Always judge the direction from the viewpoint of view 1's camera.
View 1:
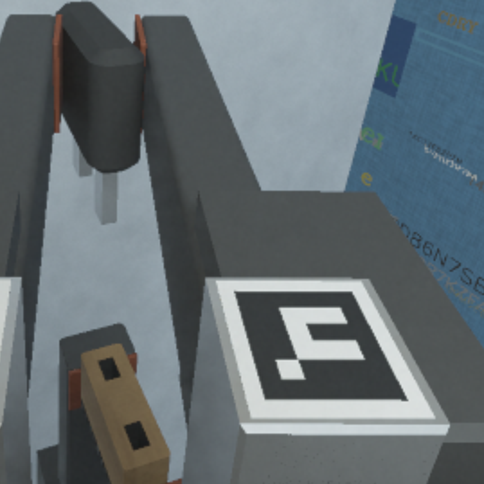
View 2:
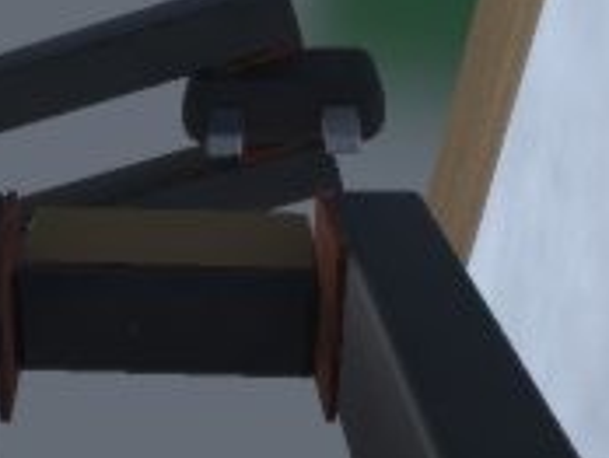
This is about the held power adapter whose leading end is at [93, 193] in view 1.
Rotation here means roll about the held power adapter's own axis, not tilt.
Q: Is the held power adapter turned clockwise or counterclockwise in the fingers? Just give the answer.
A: Counterclockwise
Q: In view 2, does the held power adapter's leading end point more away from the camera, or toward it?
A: Toward
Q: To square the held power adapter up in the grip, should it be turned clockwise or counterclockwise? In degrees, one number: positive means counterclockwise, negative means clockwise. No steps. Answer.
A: -16
